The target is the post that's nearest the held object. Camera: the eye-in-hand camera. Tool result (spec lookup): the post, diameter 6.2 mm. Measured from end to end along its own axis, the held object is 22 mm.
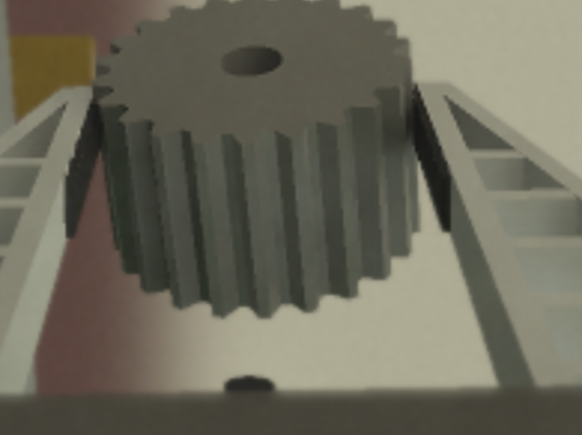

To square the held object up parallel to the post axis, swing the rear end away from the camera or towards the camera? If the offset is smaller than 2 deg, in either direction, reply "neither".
away
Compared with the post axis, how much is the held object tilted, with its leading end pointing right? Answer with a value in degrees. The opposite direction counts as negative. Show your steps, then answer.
Leading end at (267, 225)
20 mm back along its center line: (252, 76)
If it were straight, that would be at (270, 59)
The difference has a component of 17.4 px left
At about 8.78 px/mm, that's 17.4 / 8.78 = 2.0 mm
Its rear end leans asin(2.0 / 20) = 6° that way, so its leading end points right
Final answer: 6
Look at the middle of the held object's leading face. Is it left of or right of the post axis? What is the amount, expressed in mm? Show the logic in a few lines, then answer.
Leading end at (267, 225), post at (249, 386)
Gap along the axis ≈ 18.5 mm
Pushed straight on, it lands at (264, 374)
Its miss has a component of 14.5 px right
Scale that way ≈ 8.45 px/mm
Offset = 14.5 / 8.45 = 1.7 mm
Final answer: right, 1.7 mm
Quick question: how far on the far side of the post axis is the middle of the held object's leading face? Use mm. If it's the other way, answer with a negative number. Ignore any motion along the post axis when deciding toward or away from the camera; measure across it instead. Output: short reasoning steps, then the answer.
Leading end at (267, 225), post at (249, 386)
Gap along the axis ≈ 18.5 mm
Pushed straight on, it lands at (264, 374)
Its miss has a component of 12.2 px away from the camera
Scale that way ≈ 3.43 px/mm
Offset = 12.2 / 3.43 = 3.6 mm
Final answer: 3.6
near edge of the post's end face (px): (249, 397)
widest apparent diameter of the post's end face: 53 px
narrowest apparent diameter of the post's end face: 22 px
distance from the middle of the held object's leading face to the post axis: 4.0 mm
